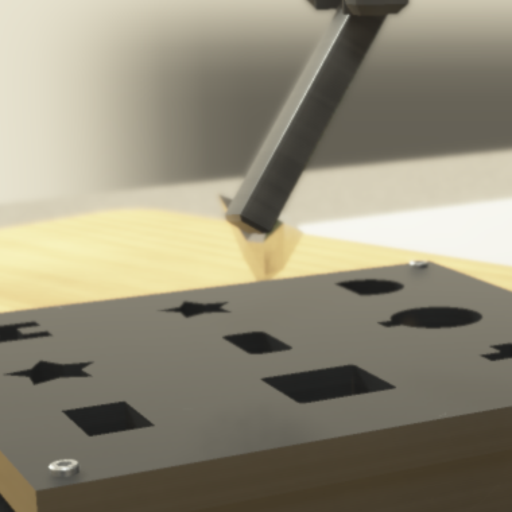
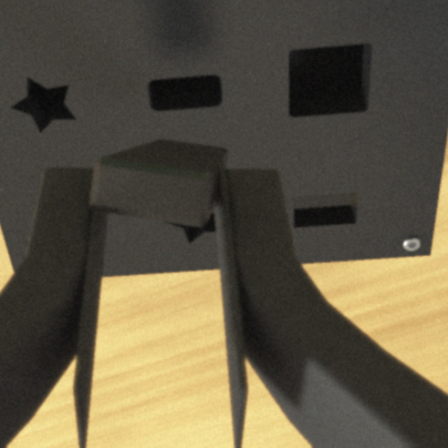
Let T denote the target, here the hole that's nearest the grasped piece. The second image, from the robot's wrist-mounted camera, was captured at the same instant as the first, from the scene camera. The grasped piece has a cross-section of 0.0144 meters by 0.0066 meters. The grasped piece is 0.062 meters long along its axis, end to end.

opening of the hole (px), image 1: (257, 342)
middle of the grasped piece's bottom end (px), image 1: (244, 227)
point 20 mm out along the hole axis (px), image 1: (252, 236)
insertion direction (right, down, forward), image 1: [0.00, 0.98, 0.21]
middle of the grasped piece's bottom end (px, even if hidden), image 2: (190, 159)
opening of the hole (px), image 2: (185, 93)
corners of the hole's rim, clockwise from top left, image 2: (146, 80), (221, 73), (223, 106), (150, 112)
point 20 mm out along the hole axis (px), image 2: (187, 147)
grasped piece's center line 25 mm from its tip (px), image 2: (178, 168)
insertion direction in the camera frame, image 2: [0.01, -0.56, 0.83]
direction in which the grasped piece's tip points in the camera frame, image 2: [0.12, -0.01, 0.99]
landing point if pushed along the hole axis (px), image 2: (188, 99)
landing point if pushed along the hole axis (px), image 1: (249, 344)

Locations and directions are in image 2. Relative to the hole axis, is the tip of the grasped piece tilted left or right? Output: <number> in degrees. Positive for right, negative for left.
5

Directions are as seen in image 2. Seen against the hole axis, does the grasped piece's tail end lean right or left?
left

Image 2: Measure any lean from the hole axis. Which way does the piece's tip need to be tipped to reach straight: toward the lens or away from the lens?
Toward the lens, by 34°.

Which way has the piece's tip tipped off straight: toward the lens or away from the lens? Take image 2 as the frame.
Away from the lens, by 34°.

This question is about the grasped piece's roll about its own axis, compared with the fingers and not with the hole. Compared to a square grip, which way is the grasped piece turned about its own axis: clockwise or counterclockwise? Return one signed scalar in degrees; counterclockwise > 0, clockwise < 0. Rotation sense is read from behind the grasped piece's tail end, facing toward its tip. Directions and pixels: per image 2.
-7

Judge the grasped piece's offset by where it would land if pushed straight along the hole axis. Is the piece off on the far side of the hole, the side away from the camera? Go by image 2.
Yes

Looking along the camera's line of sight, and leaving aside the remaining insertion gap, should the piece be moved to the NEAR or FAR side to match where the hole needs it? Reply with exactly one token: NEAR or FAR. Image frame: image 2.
NEAR

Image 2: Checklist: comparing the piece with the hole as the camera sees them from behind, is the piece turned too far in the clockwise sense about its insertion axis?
Yes

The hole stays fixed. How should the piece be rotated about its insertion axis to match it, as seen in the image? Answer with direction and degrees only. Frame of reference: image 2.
counterclockwise 11 degrees

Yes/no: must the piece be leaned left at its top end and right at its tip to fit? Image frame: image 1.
yes

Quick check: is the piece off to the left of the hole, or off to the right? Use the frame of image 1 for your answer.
It's off to the left.

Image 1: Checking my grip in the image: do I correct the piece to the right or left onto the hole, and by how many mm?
Right, 1.4 mm
